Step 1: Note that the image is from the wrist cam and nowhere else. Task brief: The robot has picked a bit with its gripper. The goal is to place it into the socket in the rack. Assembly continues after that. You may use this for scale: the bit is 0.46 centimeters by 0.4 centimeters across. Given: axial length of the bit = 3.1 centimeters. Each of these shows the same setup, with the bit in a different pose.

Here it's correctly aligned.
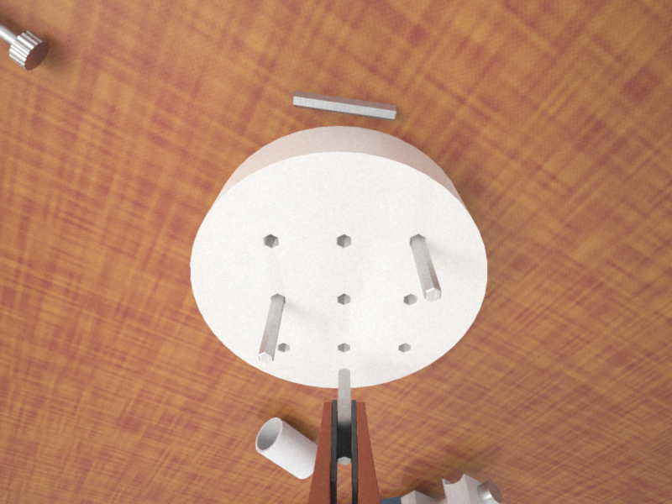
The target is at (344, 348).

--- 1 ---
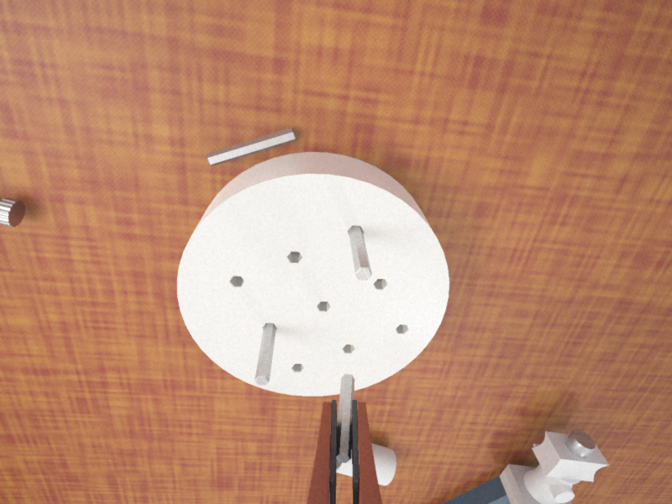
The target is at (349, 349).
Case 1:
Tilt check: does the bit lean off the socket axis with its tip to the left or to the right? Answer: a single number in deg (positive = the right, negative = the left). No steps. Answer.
+6

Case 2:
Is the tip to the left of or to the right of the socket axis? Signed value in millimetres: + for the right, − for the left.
-1.4

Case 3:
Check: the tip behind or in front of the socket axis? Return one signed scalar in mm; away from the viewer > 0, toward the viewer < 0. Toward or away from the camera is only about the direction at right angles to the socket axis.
-3.8

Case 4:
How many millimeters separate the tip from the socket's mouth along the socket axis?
17.7 mm

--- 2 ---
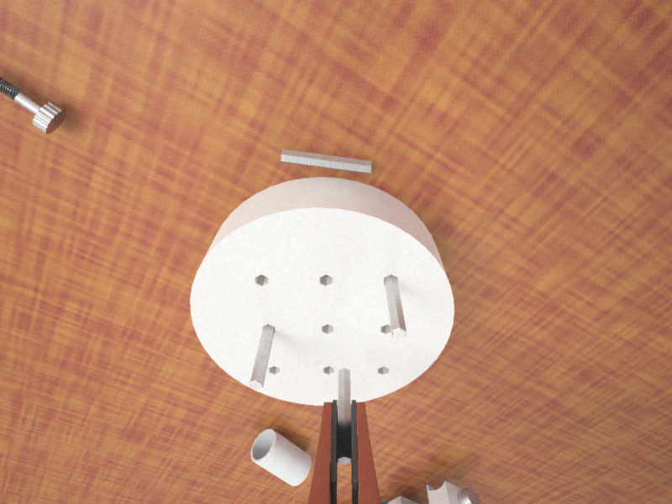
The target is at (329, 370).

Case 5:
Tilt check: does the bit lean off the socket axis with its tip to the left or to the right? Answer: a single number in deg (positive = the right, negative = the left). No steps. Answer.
0

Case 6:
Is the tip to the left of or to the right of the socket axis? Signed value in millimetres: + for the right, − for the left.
+5.6

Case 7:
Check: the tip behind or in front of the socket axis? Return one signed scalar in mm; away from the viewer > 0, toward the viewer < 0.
-19.6

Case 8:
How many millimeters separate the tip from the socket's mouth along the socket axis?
16.8 mm

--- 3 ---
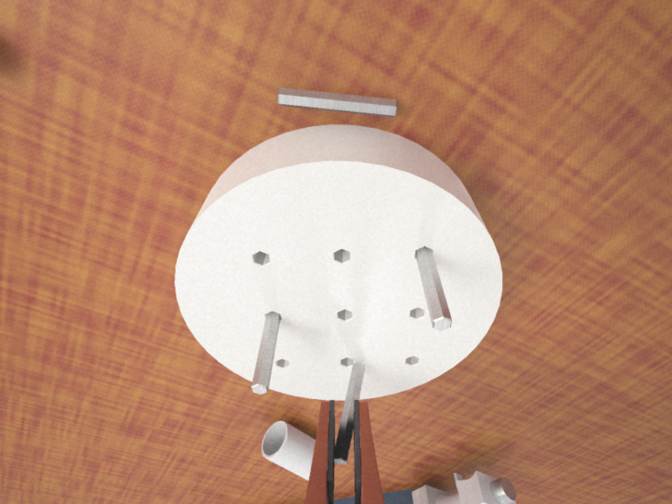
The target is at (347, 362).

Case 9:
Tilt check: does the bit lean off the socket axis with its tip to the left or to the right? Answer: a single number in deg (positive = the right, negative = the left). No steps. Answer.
+12

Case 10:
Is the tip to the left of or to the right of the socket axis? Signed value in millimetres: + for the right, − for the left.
+3.9

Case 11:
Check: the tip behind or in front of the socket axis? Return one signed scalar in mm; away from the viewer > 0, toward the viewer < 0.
0.0

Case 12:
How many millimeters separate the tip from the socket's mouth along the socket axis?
1.4 mm

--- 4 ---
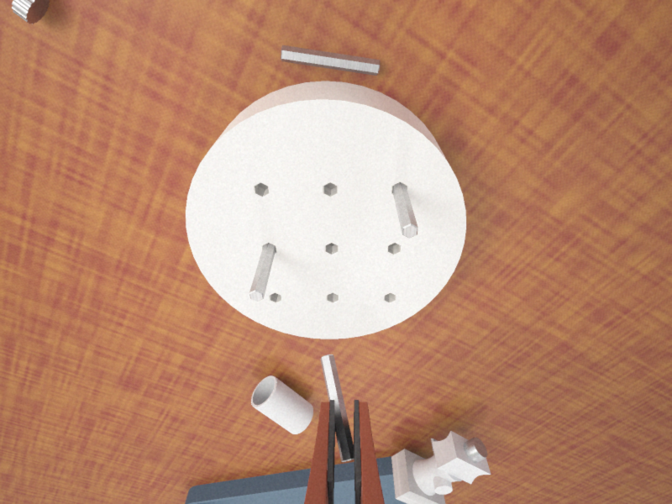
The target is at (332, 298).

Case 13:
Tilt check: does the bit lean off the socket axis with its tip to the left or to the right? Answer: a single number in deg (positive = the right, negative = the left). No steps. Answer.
-14

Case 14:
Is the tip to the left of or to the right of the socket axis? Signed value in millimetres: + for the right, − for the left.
-1.2

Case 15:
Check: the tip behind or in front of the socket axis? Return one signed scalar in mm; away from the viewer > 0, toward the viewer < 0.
0.0

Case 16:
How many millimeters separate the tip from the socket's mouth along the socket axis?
28.4 mm

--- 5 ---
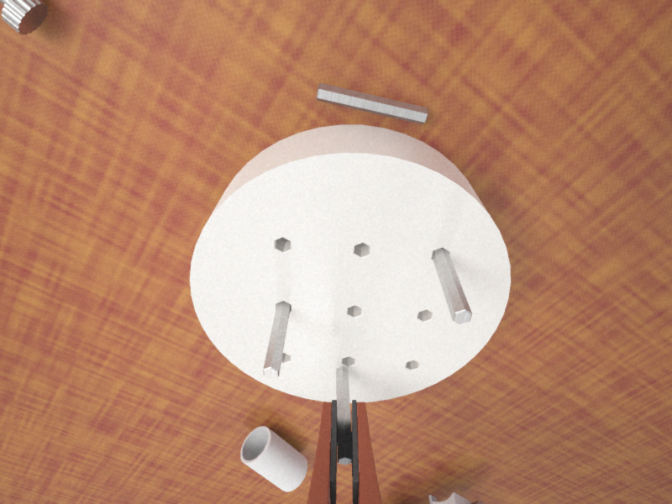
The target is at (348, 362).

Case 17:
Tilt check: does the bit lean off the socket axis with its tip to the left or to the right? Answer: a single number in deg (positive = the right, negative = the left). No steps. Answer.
-2

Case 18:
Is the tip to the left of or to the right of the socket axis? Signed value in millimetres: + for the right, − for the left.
-2.2

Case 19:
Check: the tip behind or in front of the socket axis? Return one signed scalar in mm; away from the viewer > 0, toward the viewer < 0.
+2.1

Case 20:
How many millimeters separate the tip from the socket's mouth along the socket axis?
1.7 mm

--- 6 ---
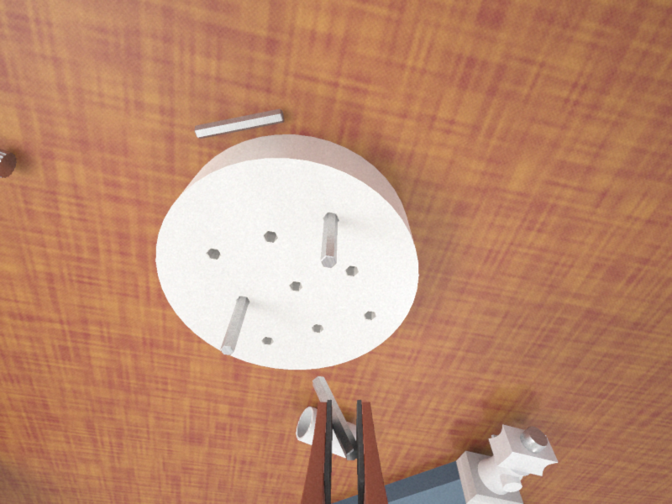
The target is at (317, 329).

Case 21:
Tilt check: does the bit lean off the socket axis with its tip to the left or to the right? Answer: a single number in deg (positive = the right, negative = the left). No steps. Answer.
-21

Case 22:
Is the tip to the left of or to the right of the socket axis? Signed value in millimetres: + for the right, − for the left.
+1.5

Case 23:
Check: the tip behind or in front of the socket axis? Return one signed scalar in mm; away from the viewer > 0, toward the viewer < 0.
-3.1

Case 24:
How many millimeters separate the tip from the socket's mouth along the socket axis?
27.7 mm

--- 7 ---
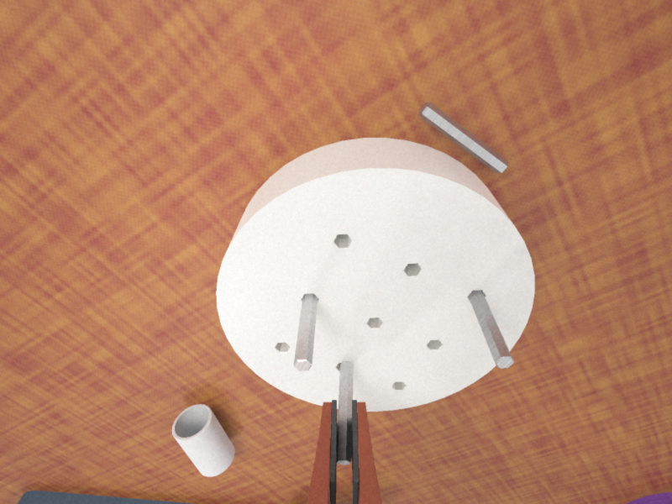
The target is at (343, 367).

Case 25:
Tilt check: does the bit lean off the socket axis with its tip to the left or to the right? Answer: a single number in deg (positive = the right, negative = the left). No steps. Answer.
+2

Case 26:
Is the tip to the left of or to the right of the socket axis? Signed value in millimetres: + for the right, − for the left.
+1.3

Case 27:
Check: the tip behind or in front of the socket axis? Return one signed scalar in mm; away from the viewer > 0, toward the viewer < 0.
-2.6

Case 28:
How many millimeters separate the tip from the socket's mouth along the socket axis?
0.6 mm
